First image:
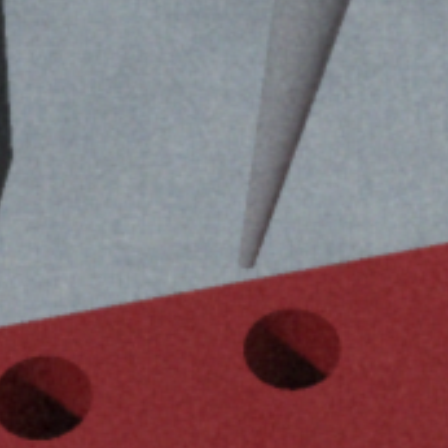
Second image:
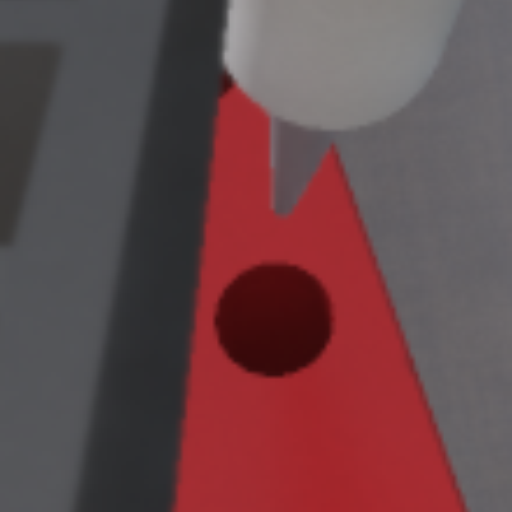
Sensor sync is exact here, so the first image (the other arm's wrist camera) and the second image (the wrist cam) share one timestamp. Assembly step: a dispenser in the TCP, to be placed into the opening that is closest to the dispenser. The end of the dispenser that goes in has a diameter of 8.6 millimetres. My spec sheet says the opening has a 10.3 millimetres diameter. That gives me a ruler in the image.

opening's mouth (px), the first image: (292, 348)
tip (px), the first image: (246, 262)
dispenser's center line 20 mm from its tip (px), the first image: (280, 124)
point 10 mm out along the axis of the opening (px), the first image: (293, 291)
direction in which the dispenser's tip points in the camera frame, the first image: [-0.20, 0.73, 0.66]
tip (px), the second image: (283, 206)
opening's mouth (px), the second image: (274, 318)
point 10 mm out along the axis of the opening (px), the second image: (271, 274)
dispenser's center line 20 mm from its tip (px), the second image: (299, 142)
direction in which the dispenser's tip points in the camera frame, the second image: [-0.09, 0.41, 0.91]
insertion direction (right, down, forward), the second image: [-0.01, 0.55, 0.84]
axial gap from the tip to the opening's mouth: 12.9 mm
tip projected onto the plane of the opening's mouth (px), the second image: (286, 265)
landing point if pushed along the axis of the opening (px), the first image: (247, 337)

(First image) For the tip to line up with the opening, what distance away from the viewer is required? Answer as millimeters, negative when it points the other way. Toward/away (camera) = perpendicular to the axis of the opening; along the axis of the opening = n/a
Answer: -1.5

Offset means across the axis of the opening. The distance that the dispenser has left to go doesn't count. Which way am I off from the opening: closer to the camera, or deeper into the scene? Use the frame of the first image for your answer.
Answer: Deeper into the scene.

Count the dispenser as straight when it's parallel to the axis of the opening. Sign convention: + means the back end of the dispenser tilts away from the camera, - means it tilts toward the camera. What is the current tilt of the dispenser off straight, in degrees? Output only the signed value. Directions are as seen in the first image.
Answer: +4

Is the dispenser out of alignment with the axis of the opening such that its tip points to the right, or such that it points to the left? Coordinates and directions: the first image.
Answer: left

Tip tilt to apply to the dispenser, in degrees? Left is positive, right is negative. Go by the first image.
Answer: -10°

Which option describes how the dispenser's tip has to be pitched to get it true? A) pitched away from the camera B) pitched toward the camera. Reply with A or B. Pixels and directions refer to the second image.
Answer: B

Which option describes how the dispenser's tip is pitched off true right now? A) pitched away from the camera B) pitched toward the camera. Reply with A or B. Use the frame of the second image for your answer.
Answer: A
